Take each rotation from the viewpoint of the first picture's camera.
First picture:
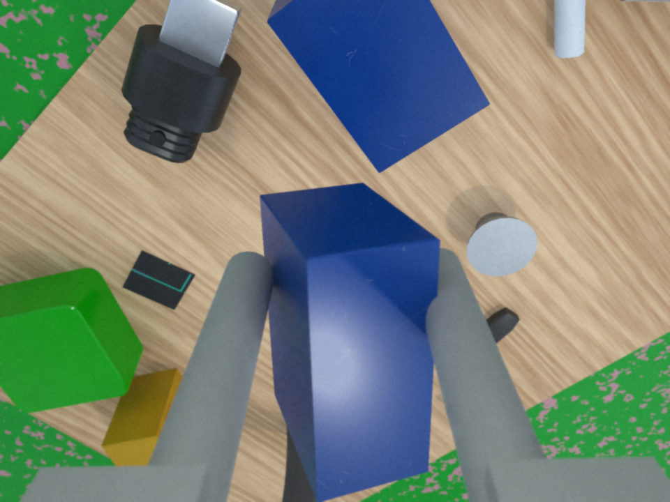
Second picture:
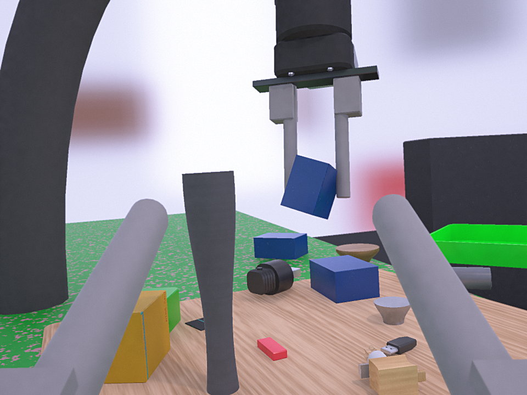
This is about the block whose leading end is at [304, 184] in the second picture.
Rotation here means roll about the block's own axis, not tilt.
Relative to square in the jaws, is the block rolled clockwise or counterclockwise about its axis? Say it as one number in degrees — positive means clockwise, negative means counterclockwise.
-19
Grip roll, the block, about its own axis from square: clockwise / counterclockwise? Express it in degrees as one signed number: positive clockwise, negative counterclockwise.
-19
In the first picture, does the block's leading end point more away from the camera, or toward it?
Away
